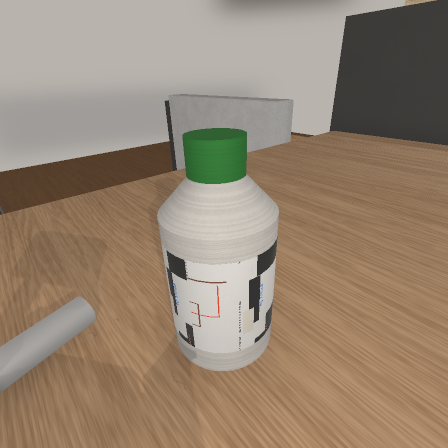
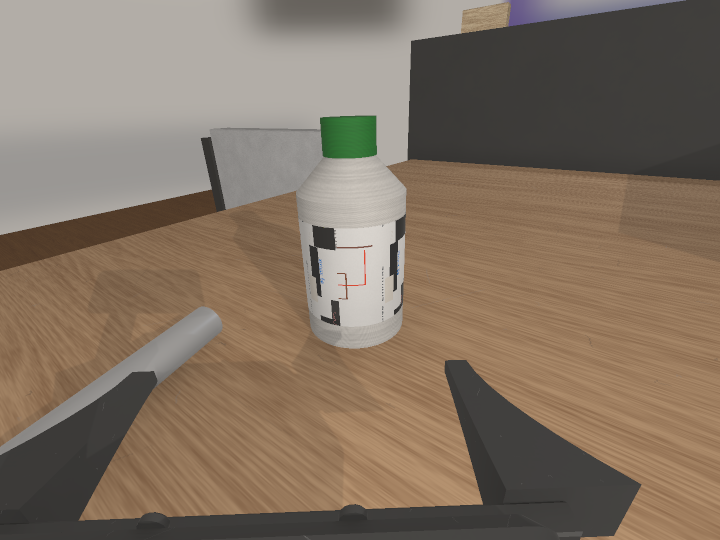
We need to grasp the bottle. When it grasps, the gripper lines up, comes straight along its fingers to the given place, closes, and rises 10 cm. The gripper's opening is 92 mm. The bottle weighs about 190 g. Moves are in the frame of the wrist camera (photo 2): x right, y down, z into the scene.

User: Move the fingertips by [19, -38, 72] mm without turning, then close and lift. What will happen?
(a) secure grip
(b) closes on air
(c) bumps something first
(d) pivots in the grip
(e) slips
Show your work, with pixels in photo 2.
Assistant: Open fingertips: [273, 261] and [446, 255]
Their height above the table: 51 mm
Way in: clear.
The fingers overlap it by 11 mm from their tips.
They meet a corner or a slope.
That's too steep for friction to hold.
Answer: e

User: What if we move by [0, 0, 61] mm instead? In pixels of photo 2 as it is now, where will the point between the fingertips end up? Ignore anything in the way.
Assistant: [322, 334]

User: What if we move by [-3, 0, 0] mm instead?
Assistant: [290, 370]
